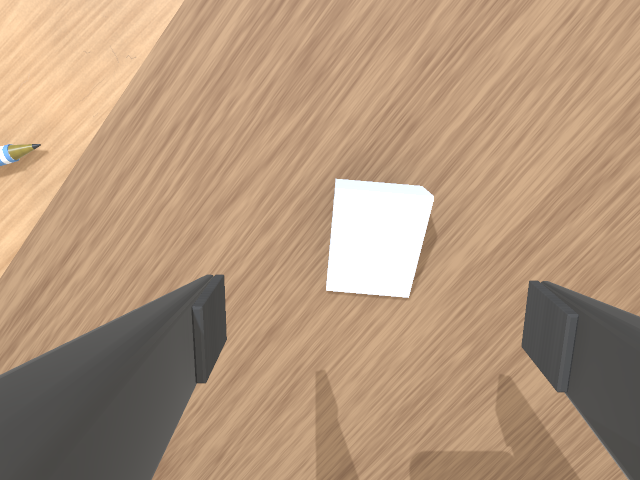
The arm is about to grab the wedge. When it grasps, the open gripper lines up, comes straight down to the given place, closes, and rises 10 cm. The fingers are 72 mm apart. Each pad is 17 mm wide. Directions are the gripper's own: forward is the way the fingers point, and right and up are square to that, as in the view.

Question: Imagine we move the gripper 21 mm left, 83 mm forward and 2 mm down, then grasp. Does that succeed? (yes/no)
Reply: no

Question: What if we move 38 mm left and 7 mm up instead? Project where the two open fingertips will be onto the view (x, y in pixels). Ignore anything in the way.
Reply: (68, 277) and (366, 283)

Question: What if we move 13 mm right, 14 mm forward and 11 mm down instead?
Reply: (286, 328) and (551, 334)

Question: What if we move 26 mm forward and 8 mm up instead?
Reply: (243, 248) and (494, 252)

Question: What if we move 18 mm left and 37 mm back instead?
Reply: (80, 385) and (497, 395)

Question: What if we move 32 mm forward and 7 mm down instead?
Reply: (248, 289) and (483, 293)
